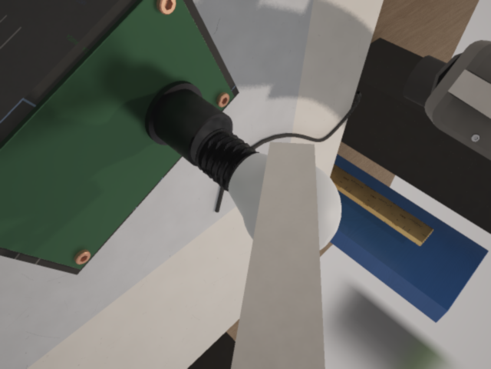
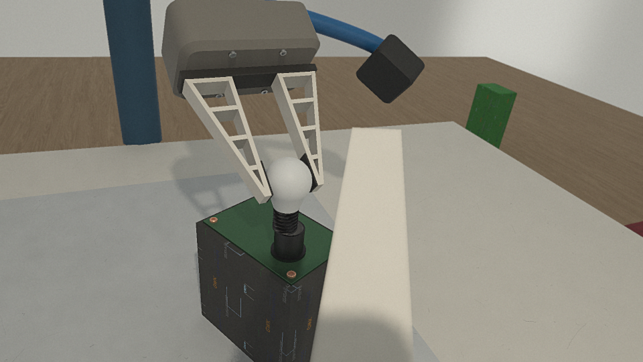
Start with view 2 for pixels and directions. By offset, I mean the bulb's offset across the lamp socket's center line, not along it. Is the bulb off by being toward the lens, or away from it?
Toward the lens, 1.6 mm.
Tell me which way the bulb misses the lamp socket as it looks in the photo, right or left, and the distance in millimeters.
Left, 3.3 millimeters
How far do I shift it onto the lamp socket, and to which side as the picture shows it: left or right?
3.3 mm to the right
